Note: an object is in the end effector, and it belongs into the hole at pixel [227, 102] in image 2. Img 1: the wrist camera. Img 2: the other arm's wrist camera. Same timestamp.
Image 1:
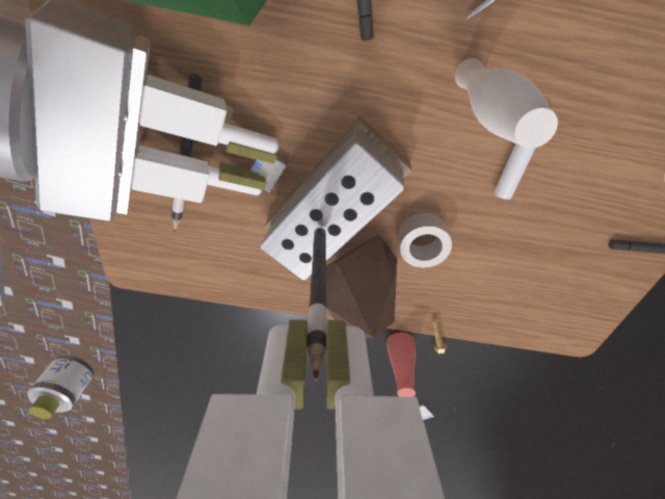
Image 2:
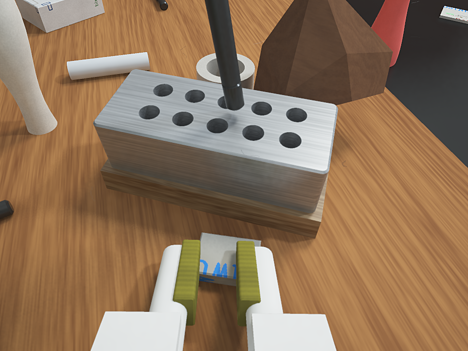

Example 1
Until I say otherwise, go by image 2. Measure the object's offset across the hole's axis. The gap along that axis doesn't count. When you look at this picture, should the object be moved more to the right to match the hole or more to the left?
left
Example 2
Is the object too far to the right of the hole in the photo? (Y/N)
Y
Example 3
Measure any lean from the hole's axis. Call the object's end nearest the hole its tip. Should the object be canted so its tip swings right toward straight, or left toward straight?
Left
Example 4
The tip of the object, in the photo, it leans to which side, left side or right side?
right
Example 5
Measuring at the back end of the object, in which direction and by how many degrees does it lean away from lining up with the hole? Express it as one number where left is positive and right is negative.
+9°
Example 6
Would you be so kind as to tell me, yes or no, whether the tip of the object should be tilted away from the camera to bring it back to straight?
Yes
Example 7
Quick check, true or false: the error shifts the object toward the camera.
True
